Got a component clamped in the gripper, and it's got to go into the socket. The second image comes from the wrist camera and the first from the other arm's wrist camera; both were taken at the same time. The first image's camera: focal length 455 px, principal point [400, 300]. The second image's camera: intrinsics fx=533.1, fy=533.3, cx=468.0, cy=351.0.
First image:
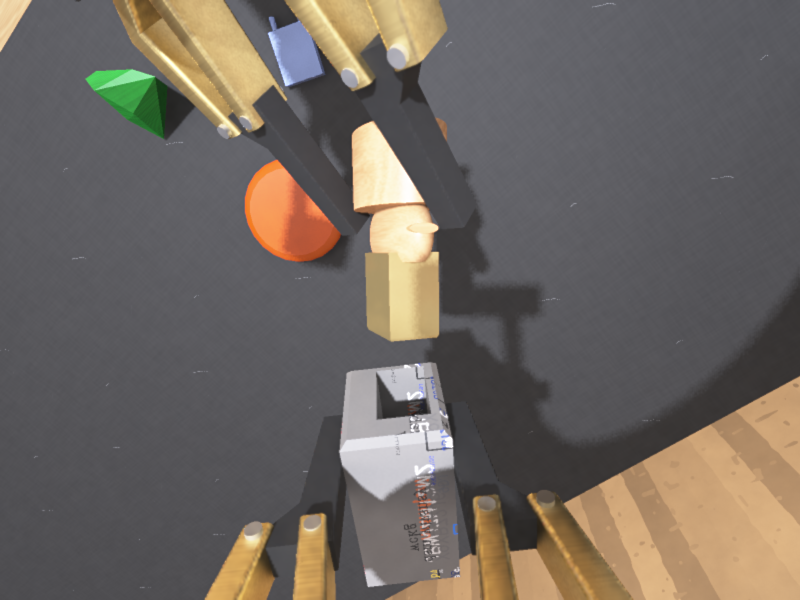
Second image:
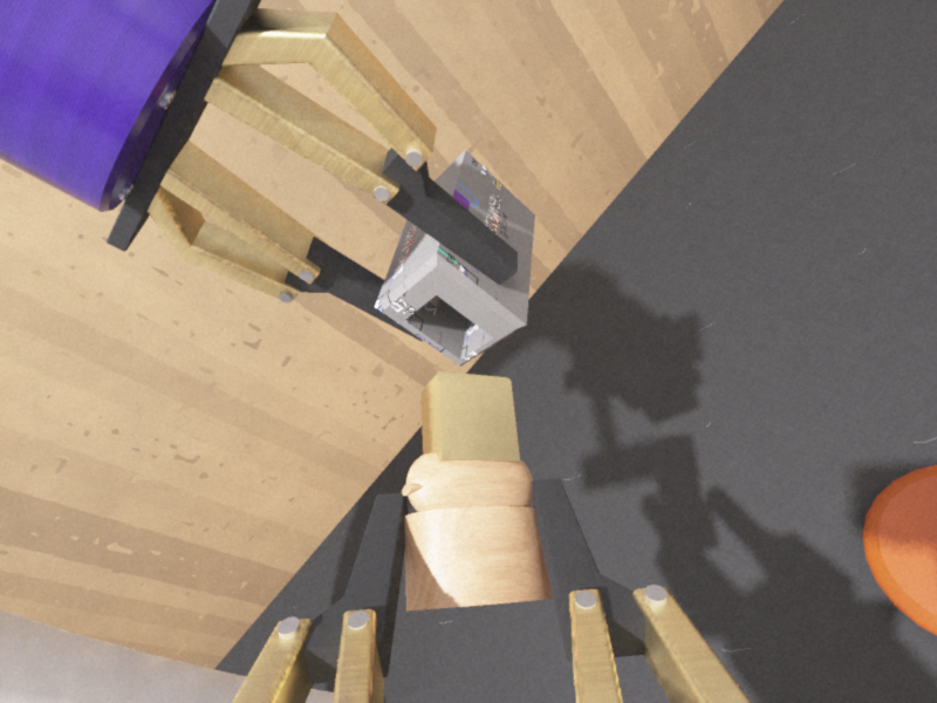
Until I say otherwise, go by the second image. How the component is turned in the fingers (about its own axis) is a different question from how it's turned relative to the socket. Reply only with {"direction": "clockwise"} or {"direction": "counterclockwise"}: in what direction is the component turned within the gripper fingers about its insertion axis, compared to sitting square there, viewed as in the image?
{"direction": "clockwise"}

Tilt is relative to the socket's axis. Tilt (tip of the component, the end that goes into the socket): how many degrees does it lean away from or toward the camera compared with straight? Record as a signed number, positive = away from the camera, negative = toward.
-16°

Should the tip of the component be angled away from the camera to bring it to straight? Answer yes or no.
yes

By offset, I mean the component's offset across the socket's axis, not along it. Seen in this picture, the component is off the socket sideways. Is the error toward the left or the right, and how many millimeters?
Toward the right, 8.9 mm

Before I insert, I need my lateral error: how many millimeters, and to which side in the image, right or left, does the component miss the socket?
8.9 mm, right

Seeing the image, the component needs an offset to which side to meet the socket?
The left

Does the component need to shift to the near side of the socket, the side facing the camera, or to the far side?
near

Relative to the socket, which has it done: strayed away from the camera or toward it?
away

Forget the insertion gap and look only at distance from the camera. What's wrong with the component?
Too far from the camera.

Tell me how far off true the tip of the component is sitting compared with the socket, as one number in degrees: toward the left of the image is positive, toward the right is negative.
14°

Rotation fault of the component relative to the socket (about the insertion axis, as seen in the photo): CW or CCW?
CCW
